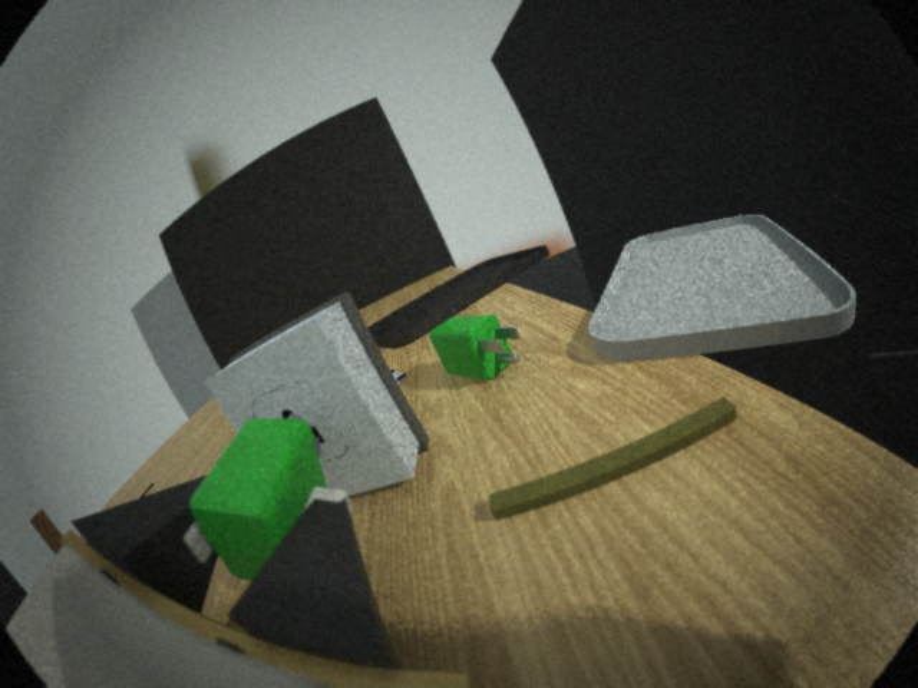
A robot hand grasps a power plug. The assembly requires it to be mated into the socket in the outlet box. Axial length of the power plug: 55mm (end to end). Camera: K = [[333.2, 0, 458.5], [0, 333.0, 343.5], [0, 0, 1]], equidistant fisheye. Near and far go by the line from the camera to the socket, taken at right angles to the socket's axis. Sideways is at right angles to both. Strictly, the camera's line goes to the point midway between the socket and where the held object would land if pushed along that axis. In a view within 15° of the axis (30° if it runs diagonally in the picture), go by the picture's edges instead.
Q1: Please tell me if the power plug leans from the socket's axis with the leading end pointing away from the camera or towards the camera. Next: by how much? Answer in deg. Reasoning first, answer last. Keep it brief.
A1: If it were straight, the power plug would be seen about 43° from end-on
It's seen about 38° from end-on
Its back end leans 43 - 38 = 5° towards the camera, so its leading end points away from the camera
Answer: 5° away

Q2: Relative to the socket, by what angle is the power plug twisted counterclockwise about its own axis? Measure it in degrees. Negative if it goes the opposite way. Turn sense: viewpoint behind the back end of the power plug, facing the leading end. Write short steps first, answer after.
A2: Across its leading end, its midline runs from (281, 432) to (317, 432)
Matched to the socket, that would run from (285, 438) to (314, 425)
So it's rolled about 24° clockwise
Answer: -24

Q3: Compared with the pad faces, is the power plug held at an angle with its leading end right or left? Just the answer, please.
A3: left

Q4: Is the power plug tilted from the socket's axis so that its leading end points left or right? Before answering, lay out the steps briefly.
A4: Leading end at (299, 432)
50 mm back along its center line: (252, 536)
If it were straight, that would be at (233, 536)
The difference has a component of 16.1 px right
At about 4.01 px/mm, that's 16.1 / 4.01 = 4.0 mm
Its back end leans asin(4.0 / 50) = 5° that way, so its leading end points left
Answer: left

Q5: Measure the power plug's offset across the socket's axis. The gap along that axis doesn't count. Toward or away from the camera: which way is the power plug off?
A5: Toward the camera

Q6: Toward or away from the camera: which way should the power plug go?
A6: Away from the camera
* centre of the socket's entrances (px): (297, 429)
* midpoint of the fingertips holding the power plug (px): (277, 491)
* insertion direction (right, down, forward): [-0.01, -0.33, 0.94]
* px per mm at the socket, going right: 2.7
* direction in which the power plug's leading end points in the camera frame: [-0.14, -0.30, 0.94]
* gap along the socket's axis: 2.8 mm
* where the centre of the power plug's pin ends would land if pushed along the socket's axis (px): (302, 427)
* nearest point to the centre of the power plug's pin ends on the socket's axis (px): (294, 433)
